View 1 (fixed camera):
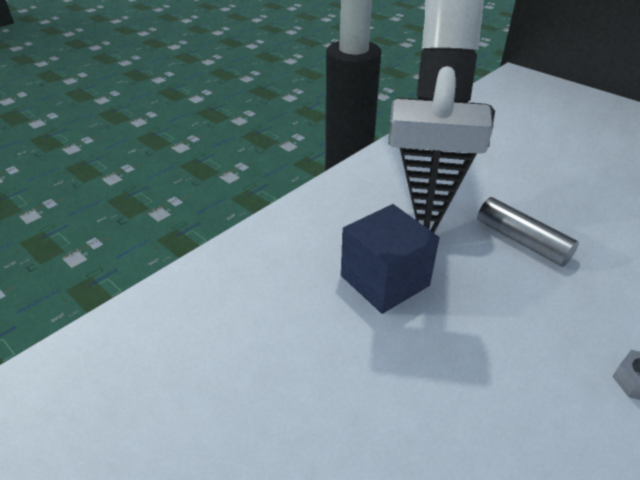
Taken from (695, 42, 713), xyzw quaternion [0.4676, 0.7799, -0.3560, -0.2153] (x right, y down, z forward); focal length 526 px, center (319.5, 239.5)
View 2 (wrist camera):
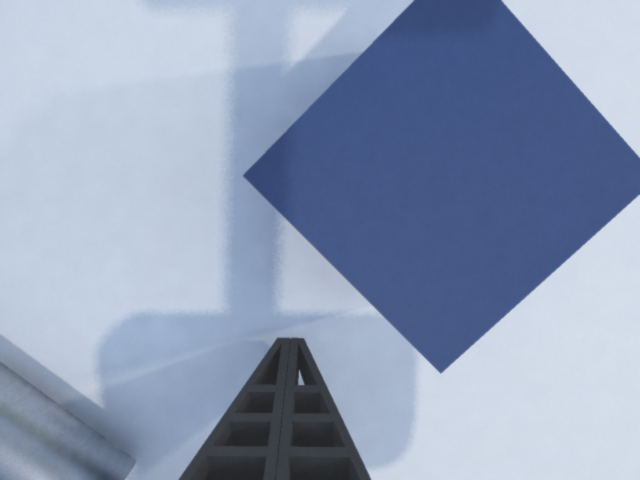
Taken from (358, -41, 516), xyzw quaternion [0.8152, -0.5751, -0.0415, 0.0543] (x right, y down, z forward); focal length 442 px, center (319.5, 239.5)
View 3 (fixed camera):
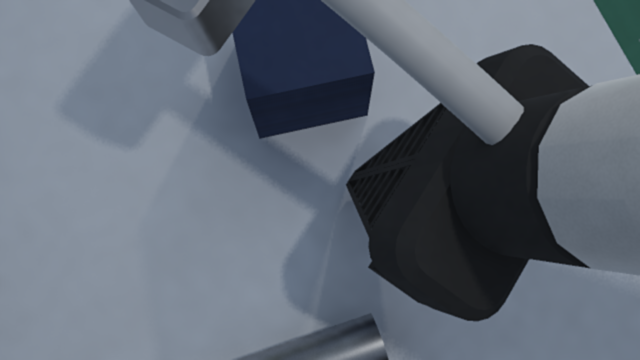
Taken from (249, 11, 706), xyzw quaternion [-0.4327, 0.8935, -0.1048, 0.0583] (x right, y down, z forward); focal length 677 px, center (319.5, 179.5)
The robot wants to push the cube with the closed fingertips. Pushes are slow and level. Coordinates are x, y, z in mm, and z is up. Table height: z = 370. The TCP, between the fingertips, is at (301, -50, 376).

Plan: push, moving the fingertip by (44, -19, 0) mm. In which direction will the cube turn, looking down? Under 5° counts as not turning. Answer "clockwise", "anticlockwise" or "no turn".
anticlockwise
